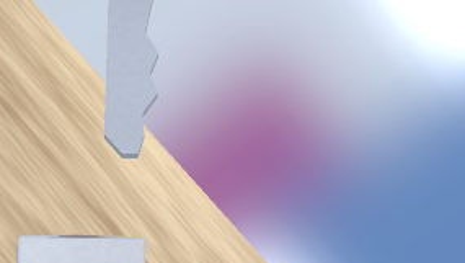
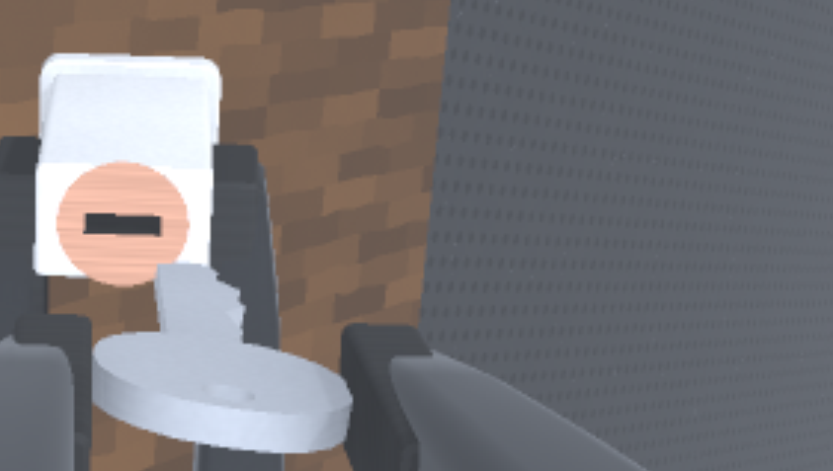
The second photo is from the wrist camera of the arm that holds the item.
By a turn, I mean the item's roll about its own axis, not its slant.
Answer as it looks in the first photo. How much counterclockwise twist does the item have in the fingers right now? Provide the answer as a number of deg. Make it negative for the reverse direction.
6.9
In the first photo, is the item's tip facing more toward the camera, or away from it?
Toward
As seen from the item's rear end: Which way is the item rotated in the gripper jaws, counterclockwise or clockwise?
Clockwise
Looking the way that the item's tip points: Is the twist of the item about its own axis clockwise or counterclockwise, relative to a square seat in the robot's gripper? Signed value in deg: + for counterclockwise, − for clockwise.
-6.9
